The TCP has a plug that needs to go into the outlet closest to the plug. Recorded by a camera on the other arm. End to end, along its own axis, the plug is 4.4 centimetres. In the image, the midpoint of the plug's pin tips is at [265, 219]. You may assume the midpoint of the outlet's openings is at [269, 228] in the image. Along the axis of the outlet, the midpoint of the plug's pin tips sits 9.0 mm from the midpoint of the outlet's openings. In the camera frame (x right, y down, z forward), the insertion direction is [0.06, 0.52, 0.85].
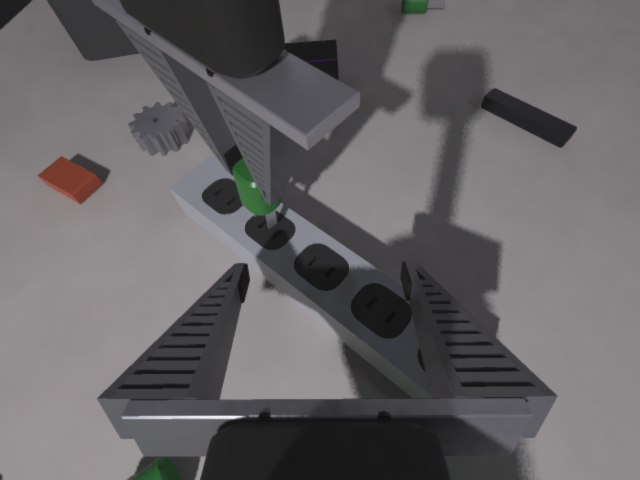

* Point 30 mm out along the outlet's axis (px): [260, 198]
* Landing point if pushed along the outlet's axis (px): [268, 227]
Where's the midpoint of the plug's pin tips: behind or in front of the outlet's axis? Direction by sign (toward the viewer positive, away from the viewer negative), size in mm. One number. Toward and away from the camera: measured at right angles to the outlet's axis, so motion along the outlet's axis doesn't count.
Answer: -0.7
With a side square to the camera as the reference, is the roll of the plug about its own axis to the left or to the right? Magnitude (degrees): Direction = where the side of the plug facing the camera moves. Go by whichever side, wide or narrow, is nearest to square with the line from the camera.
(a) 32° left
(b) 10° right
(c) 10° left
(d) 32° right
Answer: d
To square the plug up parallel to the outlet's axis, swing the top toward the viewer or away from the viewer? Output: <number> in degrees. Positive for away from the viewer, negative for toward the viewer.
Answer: 0
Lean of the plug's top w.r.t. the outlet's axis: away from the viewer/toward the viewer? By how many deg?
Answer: 0°
